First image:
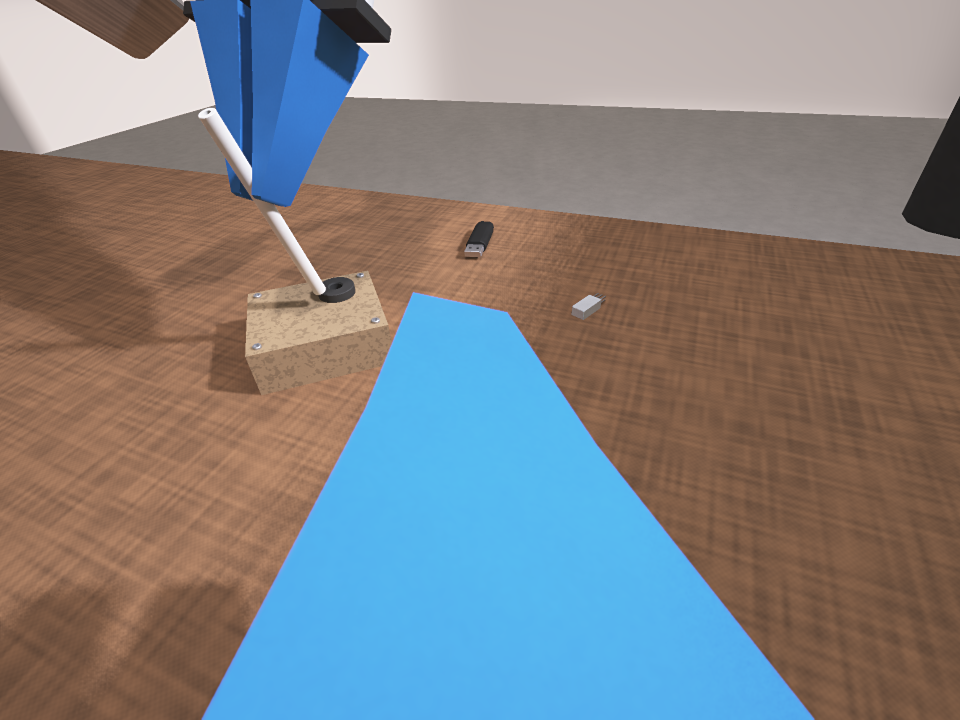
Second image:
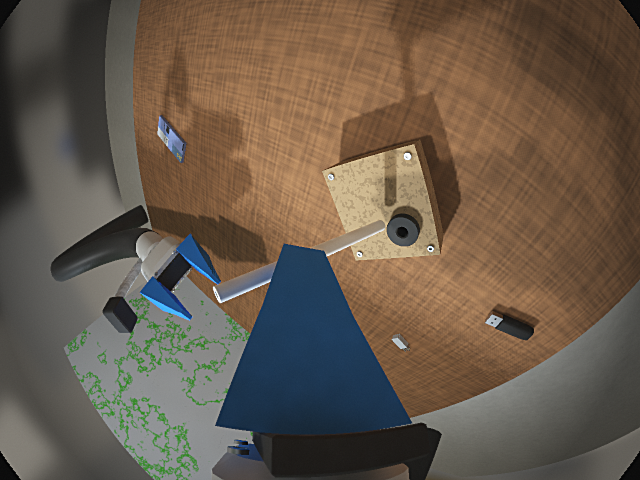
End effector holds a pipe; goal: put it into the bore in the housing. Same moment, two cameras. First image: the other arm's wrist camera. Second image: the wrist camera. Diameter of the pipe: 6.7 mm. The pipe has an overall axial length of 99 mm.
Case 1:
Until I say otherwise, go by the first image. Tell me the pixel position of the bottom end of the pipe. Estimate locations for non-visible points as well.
[319, 290]

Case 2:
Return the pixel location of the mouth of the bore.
[335, 285]

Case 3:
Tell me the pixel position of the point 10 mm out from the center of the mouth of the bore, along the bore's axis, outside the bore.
[331, 269]

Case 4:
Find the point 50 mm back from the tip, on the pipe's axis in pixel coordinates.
[273, 216]

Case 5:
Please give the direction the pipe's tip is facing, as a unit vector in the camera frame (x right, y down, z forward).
[0.17, 0.55, 0.82]

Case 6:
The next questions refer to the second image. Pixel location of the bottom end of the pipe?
[380, 225]

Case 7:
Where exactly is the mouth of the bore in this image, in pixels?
[402, 232]

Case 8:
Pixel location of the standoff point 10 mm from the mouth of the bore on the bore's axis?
[398, 240]

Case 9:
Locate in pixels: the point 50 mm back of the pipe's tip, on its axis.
[317, 252]

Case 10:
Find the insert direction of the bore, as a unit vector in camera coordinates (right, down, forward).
[0.50, -0.48, 0.72]

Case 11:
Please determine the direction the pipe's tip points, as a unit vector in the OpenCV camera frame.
[0.75, -0.29, 0.59]

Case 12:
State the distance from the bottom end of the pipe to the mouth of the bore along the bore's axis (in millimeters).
4.7 mm

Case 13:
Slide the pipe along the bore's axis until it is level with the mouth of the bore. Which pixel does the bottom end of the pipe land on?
[383, 221]

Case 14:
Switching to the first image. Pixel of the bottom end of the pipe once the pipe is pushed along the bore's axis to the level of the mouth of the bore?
[321, 297]

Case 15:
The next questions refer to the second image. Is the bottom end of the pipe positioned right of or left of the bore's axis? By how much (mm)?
left, 13.4 mm

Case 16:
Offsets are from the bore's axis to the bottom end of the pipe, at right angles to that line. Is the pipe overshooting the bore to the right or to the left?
left

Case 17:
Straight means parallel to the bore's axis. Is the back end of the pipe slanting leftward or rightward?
It slants leftward.

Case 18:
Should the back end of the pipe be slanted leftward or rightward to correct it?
It should be slanted rightward.

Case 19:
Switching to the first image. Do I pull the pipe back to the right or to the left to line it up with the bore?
right

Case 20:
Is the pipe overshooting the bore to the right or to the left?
left
